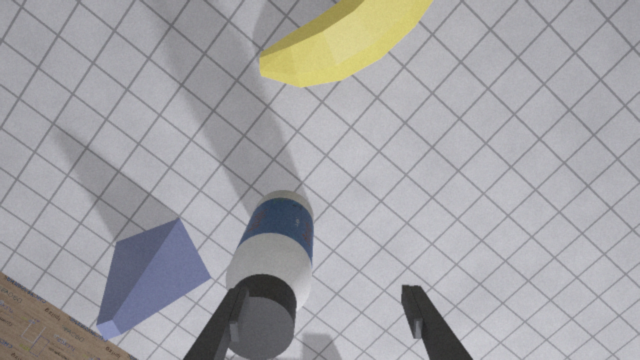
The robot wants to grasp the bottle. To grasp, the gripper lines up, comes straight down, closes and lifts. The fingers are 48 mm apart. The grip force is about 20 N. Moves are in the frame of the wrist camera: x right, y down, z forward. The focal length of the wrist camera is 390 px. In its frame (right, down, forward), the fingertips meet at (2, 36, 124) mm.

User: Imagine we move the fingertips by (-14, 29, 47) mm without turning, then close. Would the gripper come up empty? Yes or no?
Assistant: Yes

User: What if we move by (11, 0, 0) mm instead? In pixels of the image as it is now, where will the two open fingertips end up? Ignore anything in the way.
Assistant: (284, 295) and (436, 292)
